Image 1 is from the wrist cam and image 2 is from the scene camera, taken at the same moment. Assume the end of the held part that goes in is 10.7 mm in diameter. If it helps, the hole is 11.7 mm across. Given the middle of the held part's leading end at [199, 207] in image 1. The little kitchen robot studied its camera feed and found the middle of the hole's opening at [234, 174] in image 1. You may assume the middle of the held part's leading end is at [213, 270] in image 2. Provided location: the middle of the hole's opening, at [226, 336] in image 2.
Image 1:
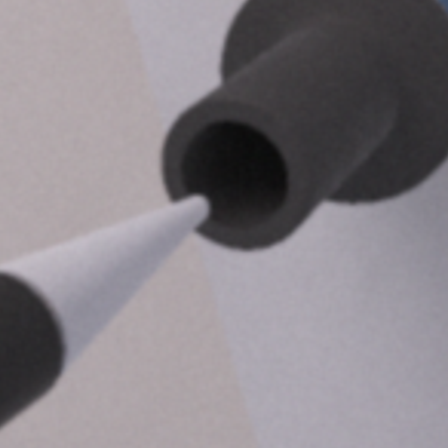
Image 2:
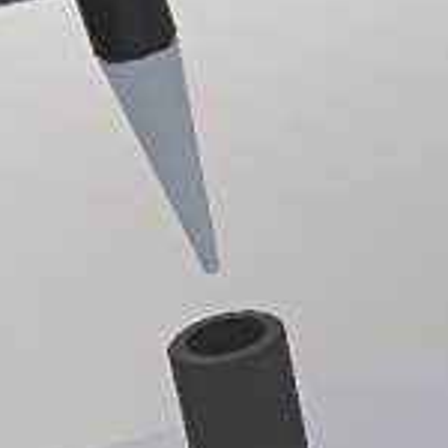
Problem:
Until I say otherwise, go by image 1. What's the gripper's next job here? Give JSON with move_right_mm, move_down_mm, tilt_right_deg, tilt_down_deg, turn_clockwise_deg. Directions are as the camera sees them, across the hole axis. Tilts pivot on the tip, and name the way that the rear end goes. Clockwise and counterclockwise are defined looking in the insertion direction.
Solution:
{"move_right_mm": -0.1, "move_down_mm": -0.1, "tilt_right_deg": 6, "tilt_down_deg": -1, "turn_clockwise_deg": 0}
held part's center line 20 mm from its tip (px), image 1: [94, 276]
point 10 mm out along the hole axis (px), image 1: [199, 205]
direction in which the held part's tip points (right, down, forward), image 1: [0.57, -0.18, 0.80]
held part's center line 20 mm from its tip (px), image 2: [169, 140]
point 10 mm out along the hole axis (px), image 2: [213, 272]
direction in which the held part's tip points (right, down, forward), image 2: [0.21, 0.91, 0.36]
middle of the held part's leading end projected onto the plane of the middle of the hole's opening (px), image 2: [226, 336]
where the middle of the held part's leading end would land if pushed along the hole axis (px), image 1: [234, 175]

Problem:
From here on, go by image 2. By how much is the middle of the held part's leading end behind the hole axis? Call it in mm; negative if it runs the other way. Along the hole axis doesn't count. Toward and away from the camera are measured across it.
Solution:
-0.1
